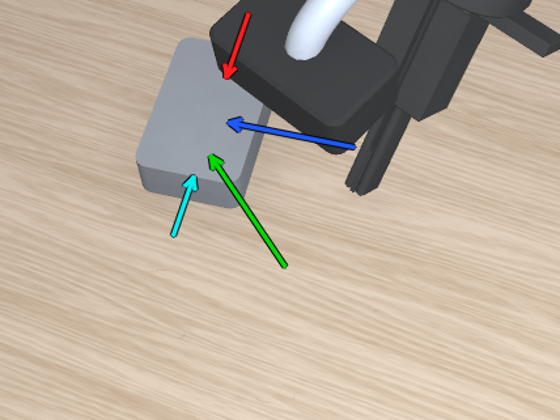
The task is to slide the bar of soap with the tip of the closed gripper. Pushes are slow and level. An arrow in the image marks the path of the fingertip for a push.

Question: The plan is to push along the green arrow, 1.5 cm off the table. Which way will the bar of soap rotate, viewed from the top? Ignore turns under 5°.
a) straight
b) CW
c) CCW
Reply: b
